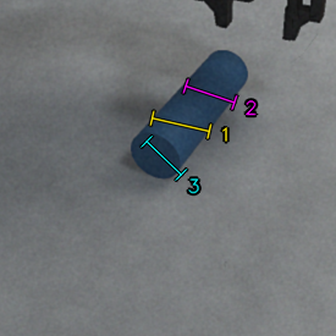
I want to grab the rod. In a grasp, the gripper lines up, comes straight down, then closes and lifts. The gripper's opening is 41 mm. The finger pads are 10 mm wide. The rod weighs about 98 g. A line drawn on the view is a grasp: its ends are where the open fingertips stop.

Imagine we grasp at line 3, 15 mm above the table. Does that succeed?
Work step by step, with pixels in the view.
Open fingertips: (146, 141) and (181, 174)
Way in: a finger hits the rod at (153, 118).
Answer: No
